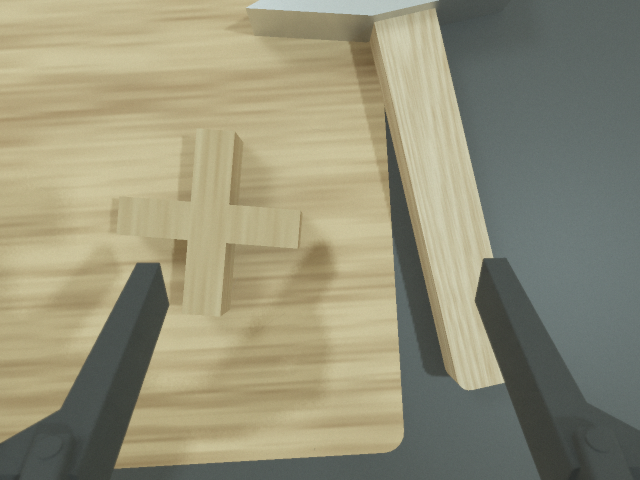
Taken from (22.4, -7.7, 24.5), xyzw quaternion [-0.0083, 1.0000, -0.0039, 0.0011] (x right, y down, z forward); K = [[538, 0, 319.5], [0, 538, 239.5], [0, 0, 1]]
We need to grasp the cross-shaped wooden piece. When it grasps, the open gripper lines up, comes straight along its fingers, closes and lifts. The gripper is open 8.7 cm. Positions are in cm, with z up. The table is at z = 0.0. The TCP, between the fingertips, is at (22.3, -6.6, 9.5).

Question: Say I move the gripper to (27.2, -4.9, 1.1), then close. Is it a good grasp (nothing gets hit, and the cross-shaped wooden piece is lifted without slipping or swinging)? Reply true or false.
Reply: true
